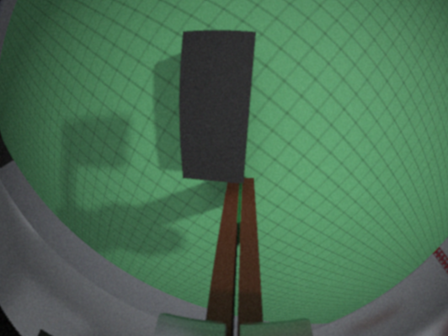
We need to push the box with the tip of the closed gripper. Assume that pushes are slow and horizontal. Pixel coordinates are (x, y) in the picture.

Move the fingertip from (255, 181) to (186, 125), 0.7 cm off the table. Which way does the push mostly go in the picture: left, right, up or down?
left

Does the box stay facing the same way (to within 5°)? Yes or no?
No
